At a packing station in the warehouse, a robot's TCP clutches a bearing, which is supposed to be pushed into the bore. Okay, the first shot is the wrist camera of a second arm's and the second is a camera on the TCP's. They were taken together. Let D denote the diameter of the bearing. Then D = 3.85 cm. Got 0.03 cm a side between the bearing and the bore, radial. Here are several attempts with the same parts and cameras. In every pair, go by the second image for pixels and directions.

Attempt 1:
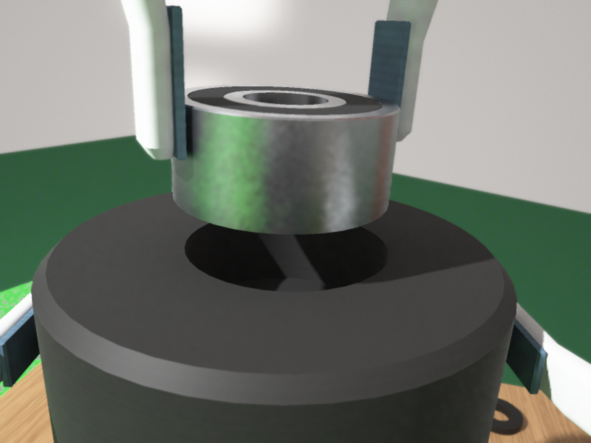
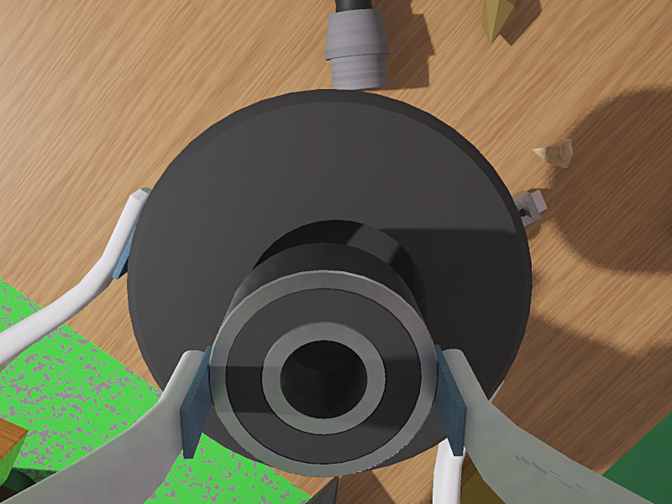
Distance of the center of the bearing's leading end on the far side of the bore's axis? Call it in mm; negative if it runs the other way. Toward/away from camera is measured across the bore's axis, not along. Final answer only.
2
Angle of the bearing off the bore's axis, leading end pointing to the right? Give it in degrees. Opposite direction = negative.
0
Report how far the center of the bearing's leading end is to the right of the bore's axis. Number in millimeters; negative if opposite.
-3

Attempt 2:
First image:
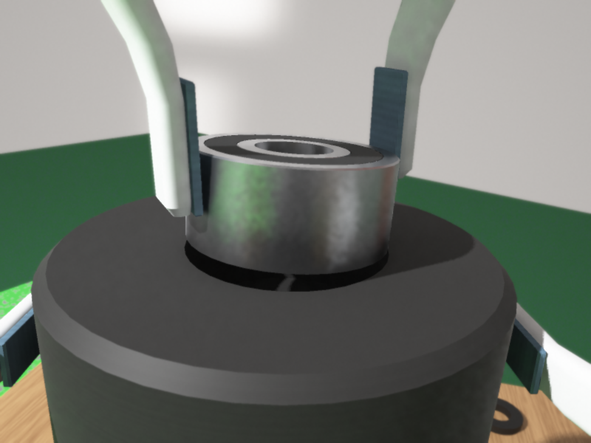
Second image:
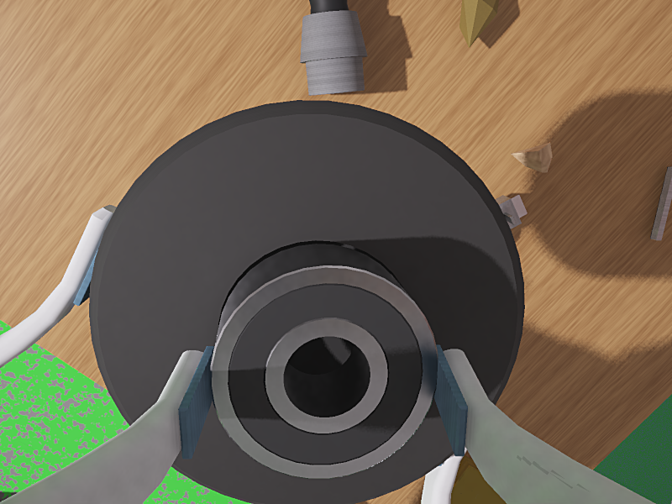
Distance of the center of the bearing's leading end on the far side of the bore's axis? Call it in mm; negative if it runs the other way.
0
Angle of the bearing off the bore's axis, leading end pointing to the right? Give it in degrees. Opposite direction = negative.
-3
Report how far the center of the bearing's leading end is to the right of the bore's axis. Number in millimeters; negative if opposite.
0
